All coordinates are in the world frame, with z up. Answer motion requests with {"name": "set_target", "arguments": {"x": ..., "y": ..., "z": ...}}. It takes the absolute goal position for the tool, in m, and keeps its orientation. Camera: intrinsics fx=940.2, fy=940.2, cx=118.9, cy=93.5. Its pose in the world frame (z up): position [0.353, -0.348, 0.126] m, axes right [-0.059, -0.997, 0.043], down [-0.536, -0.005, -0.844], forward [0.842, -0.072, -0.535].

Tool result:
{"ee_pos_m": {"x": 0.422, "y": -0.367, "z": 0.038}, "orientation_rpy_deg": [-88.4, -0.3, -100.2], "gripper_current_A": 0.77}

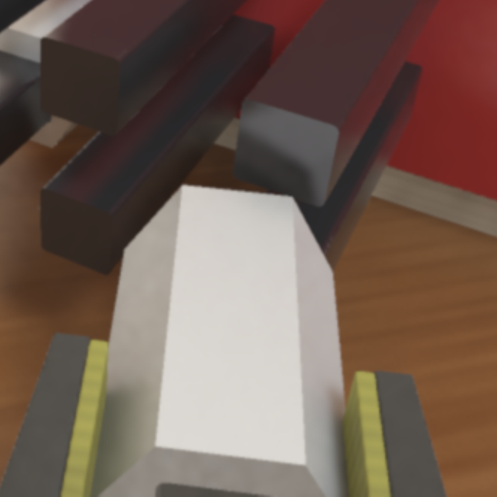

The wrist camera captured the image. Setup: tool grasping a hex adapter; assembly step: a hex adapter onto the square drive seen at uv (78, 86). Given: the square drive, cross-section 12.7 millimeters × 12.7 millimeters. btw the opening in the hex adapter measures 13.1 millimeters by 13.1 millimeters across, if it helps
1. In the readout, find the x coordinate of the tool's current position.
0.422
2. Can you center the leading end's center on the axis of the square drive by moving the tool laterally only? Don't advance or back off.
{"name": "set_target", "arguments": {"x": 0.436, "y": -0.344, "z": 0.053}}
